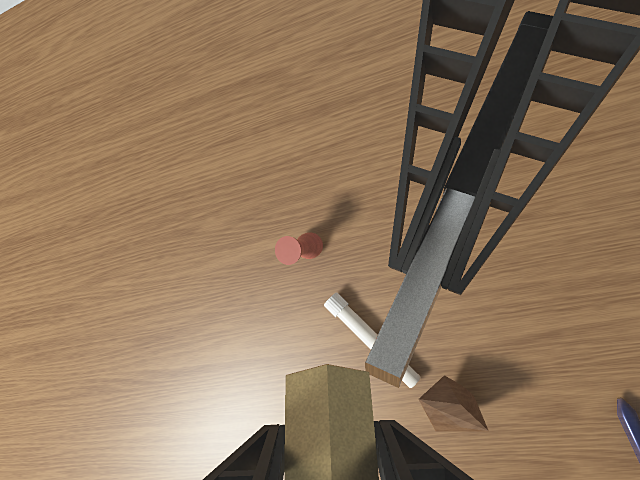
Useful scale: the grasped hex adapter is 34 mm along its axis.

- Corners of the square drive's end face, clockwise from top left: x=364, y=361, x=400, y=378, x=398, y=388, x=365, y=372
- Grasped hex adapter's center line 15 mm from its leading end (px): x=330, y=445
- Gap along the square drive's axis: 9 mm
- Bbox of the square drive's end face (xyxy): [364, 361, 400, 388]
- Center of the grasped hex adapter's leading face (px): x=327, y=381
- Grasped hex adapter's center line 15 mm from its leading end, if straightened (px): x=298, y=440
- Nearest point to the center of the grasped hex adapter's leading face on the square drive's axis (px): x=368, y=406
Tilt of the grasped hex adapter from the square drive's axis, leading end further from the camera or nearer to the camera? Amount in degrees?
Further, 10.3 degrees
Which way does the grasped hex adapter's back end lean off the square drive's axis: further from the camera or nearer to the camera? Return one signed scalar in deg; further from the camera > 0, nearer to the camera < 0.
-10.3
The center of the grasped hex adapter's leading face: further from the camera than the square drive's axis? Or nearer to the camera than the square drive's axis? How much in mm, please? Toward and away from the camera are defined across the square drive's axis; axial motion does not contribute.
Nearer, 5 mm
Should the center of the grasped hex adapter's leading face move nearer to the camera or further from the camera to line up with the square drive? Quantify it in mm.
Further, 5 mm
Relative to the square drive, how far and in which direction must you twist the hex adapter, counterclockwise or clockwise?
Twist it 3.0° counterclockwise.
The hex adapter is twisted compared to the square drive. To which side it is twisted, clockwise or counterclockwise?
Clockwise
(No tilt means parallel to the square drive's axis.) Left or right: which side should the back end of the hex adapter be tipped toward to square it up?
Left
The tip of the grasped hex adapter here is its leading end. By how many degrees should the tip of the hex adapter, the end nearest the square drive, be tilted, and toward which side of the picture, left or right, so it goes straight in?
27.9° to the right
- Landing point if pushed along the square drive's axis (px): x=343, y=350
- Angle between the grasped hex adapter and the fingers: 52.8 degrees
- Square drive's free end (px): x=382, y=375
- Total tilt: 29.6 degrees
